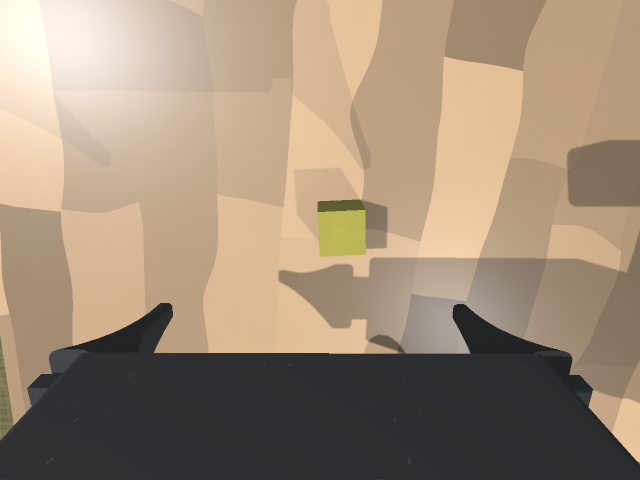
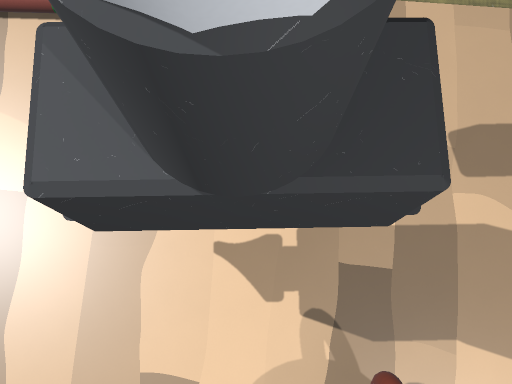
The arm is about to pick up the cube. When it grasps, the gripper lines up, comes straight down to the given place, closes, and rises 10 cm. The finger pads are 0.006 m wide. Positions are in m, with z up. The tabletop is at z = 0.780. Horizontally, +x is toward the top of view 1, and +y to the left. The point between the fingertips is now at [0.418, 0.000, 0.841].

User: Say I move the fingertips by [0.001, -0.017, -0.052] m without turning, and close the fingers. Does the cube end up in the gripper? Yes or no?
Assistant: No

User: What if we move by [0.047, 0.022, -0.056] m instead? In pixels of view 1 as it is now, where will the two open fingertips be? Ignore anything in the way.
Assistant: [151, 156] and [375, 158]

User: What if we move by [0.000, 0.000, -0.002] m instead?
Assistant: [174, 306] and [450, 308]

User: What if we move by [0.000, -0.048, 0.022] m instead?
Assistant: [307, 342] and [629, 343]

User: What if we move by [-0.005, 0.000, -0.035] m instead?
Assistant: [199, 282] and [426, 283]

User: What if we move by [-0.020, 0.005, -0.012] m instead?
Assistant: [175, 341] and [426, 342]

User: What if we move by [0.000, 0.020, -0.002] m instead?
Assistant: [117, 308] and [396, 309]
